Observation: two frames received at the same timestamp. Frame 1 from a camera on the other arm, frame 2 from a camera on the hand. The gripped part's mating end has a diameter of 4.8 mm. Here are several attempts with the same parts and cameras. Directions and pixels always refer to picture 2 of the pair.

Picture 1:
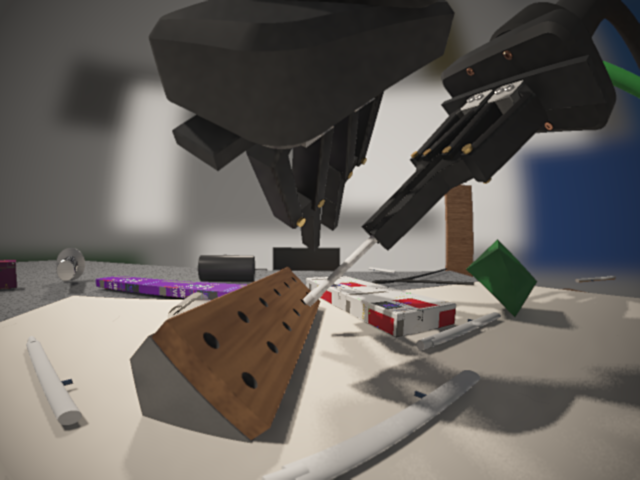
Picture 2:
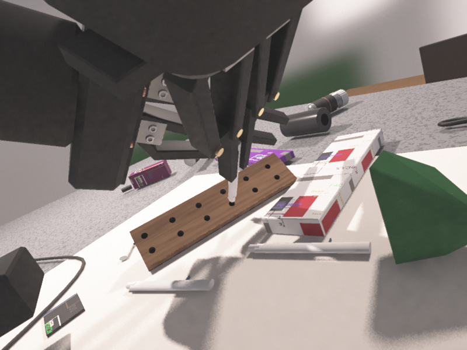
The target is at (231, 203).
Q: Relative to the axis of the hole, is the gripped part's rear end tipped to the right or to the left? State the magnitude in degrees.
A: 0 degrees

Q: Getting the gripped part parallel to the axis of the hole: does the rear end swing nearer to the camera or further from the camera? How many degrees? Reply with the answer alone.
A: 0 degrees

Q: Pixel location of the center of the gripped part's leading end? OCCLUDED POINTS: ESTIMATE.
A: (232, 199)

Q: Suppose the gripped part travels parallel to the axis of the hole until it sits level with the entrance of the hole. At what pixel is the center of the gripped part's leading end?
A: (231, 203)

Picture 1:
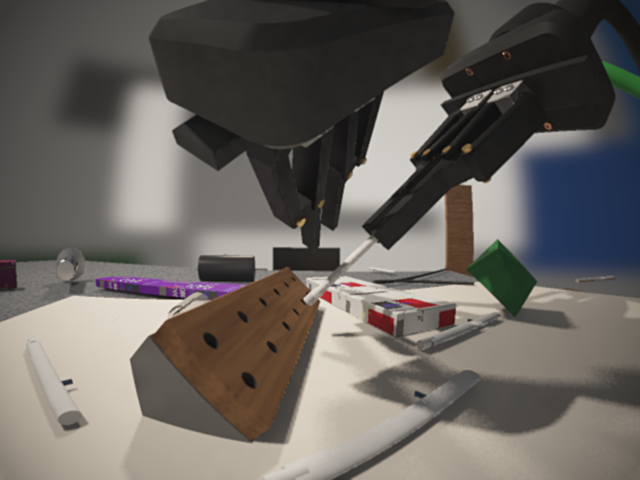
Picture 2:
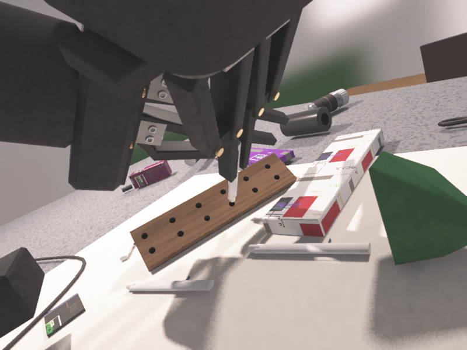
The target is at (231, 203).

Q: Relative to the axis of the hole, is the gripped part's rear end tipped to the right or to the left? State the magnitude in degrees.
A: 0 degrees

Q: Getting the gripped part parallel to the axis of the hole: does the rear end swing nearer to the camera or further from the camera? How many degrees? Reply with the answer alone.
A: 0 degrees

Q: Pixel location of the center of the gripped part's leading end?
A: (232, 199)

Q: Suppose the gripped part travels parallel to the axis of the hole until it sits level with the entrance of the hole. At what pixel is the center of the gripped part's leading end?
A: (231, 203)

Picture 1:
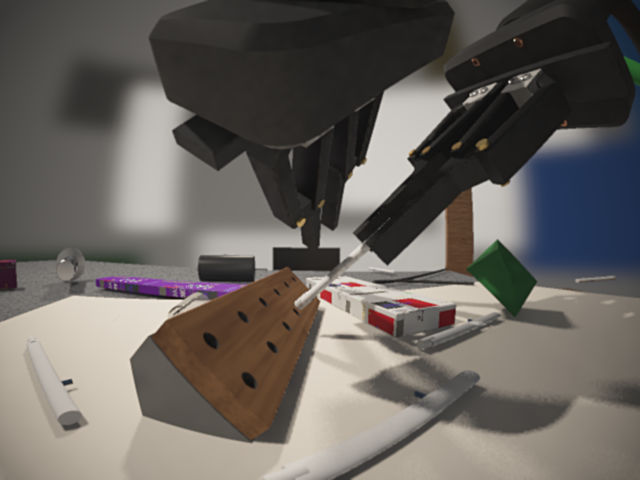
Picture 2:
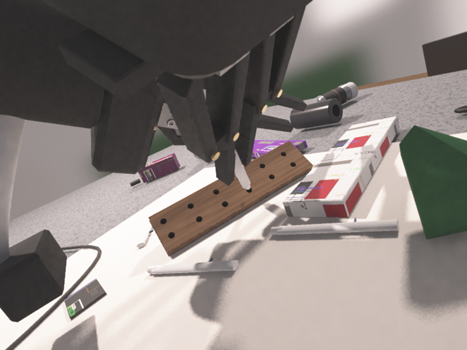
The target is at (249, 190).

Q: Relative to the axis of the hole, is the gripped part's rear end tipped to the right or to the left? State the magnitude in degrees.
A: 12 degrees left

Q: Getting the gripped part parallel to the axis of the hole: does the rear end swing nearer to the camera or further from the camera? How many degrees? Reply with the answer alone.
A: 13 degrees further

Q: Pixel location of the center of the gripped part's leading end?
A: (247, 186)

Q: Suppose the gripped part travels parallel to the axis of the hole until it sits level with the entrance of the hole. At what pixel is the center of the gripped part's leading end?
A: (247, 188)

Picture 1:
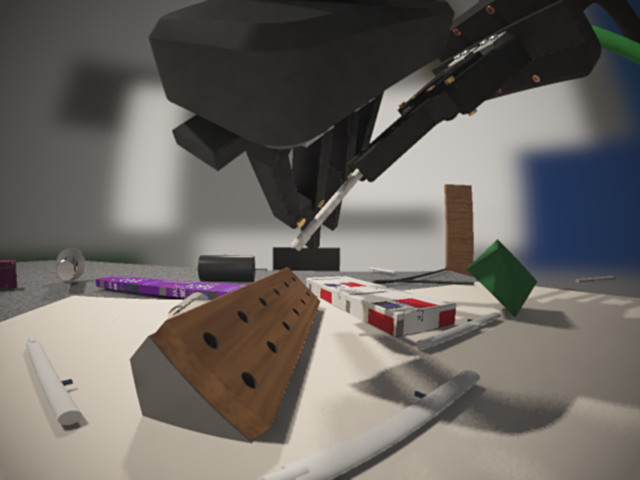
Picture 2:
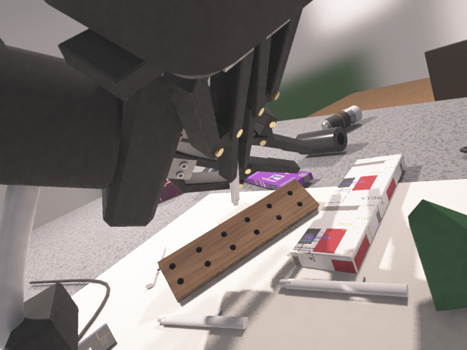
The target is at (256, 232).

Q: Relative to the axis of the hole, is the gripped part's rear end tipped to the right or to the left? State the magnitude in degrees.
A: 4 degrees left

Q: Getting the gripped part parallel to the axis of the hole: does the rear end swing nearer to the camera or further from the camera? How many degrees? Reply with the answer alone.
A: 3 degrees nearer

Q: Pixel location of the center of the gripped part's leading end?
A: (235, 203)

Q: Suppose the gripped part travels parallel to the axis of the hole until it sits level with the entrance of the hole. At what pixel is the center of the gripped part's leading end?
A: (235, 216)

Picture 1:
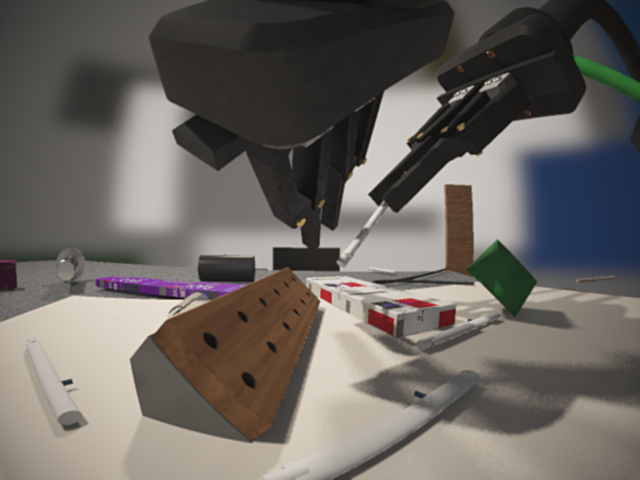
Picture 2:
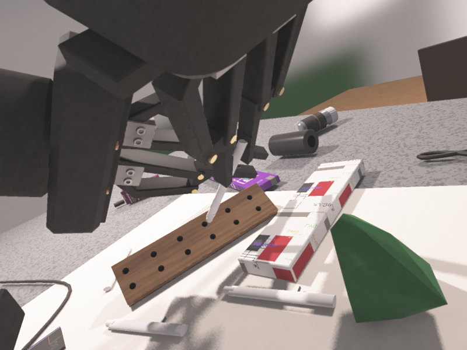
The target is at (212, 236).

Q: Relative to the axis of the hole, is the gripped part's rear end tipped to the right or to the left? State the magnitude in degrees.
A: 21 degrees right

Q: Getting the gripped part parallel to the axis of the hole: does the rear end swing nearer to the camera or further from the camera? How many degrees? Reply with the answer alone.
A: 20 degrees nearer

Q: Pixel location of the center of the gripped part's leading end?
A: (208, 220)

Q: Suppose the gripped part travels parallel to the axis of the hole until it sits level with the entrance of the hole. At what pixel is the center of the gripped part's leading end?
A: (210, 235)
